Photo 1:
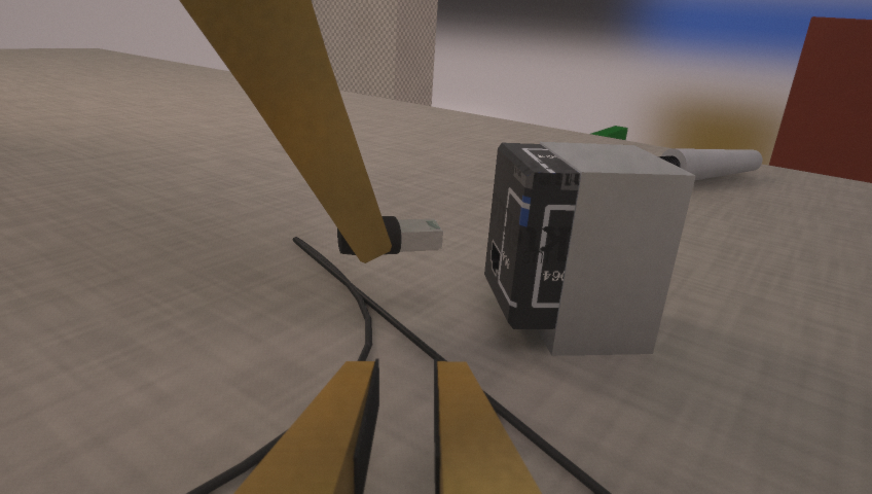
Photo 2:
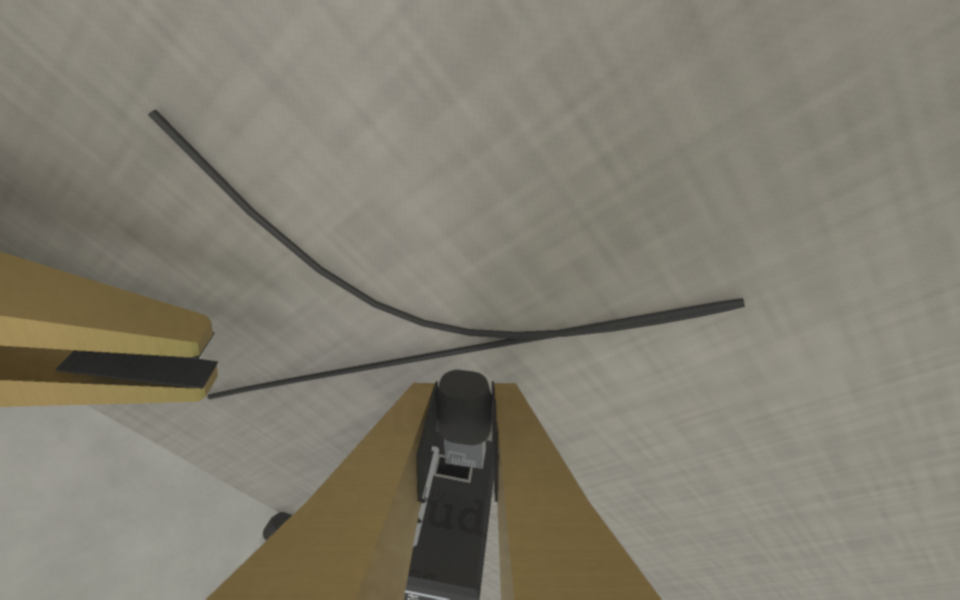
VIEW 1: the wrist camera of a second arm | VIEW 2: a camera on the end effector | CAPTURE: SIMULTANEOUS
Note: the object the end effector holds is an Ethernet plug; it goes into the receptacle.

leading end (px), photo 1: (438, 233)
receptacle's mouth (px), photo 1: (495, 256)
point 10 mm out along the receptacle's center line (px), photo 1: (468, 256)
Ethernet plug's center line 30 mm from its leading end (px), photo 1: (353, 236)
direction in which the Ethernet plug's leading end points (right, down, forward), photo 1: [0.96, -0.04, 0.26]
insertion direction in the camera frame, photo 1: [0.99, 0.01, 0.15]
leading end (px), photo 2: (465, 457)
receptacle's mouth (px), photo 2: (453, 468)
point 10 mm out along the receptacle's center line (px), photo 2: (456, 452)
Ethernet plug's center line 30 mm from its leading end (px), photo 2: (464, 395)
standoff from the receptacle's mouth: 20.8 mm
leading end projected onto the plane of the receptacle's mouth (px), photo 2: (459, 489)
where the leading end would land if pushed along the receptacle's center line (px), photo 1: (495, 234)
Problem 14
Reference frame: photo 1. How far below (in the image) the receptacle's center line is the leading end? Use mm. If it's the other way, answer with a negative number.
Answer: -8.1
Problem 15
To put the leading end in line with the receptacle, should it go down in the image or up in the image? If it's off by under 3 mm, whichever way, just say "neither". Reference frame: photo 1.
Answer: down
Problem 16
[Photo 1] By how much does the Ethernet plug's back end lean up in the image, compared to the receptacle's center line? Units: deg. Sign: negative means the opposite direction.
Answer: -2.9
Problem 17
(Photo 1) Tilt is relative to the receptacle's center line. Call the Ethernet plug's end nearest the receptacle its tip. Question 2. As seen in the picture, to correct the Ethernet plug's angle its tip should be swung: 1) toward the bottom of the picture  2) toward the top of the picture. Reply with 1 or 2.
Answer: 1
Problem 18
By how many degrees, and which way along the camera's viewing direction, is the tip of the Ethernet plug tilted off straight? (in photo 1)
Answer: 7.0° away from the camera
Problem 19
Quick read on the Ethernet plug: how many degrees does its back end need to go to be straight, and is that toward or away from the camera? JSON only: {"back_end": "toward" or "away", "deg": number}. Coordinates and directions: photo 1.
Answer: {"back_end": "away", "deg": 7.0}
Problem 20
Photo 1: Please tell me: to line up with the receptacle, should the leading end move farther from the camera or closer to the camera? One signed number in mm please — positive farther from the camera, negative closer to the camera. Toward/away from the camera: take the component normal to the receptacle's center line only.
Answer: -0.3
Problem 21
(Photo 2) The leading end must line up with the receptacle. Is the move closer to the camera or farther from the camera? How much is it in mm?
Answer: farther, 7.4 mm
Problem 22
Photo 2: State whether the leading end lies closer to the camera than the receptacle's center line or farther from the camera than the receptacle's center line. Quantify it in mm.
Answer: closer, 7.4 mm
